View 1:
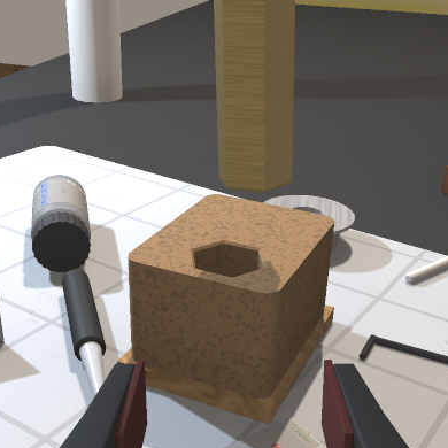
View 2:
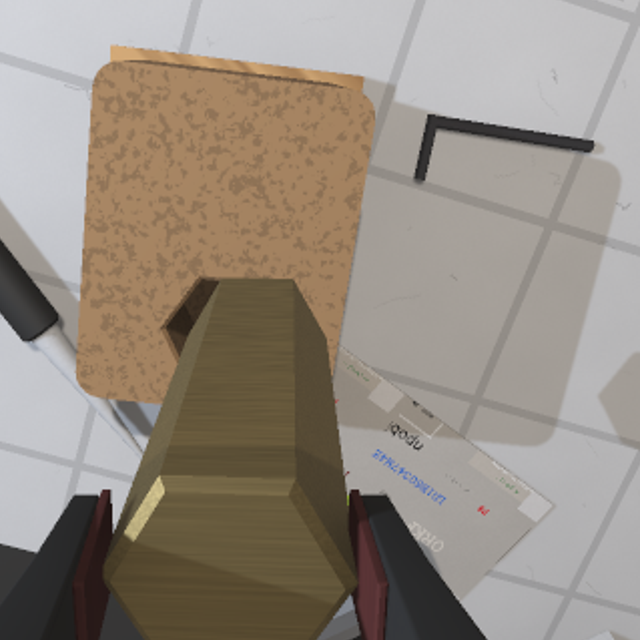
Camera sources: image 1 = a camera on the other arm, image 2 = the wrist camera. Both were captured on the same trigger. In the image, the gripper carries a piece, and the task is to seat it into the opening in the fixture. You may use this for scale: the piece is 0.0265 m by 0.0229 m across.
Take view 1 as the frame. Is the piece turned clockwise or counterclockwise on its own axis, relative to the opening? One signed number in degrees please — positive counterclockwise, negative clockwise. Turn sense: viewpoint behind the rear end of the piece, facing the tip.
7
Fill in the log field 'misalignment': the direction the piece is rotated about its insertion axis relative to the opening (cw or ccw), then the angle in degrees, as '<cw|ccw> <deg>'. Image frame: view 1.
ccw 7
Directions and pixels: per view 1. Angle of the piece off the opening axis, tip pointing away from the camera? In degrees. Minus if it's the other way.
-1
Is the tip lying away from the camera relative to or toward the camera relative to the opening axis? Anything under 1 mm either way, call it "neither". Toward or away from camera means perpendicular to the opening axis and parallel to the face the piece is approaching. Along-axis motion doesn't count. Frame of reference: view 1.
away
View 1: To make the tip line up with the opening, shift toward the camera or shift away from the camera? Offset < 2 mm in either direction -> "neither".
toward
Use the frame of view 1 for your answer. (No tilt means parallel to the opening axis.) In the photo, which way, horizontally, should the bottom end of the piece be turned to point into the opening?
Left
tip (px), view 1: (254, 181)
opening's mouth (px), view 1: (228, 257)
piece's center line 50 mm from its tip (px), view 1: (253, 31)
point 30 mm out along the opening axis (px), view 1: (231, 179)
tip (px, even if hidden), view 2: (257, 335)
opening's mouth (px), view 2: (226, 335)
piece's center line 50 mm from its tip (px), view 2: (244, 440)
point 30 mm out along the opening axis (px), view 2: (225, 382)
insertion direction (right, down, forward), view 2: [0.00, -0.35, 0.94]
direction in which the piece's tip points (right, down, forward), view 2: [0.06, -0.34, 0.94]
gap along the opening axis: 27.0 mm
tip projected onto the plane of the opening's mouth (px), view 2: (254, 298)
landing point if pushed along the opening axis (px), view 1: (250, 250)
